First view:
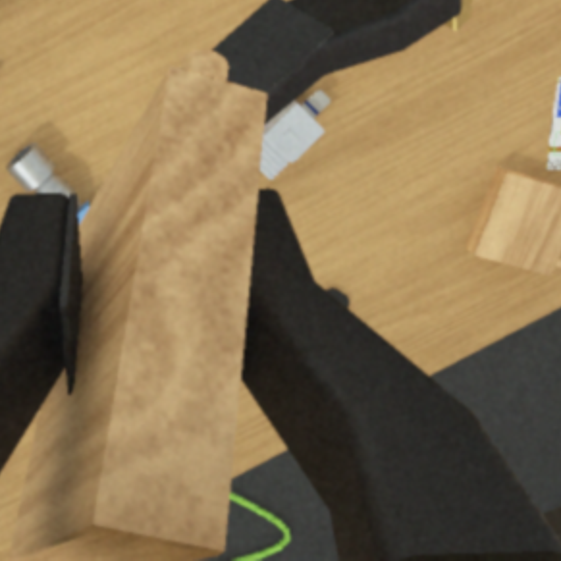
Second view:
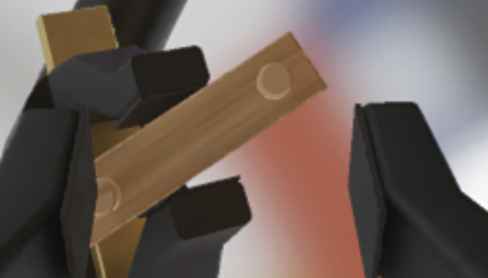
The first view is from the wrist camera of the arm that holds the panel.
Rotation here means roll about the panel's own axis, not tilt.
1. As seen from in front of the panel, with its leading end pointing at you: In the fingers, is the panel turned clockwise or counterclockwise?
counterclockwise
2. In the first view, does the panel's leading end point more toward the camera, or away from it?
away
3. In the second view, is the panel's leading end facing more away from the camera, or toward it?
toward
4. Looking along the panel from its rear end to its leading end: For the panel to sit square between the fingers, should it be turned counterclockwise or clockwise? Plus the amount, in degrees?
counterclockwise, 17 degrees
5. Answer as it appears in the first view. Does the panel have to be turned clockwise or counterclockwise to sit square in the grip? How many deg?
counterclockwise, 17 degrees
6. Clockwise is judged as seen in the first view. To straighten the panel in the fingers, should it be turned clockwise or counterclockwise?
counterclockwise
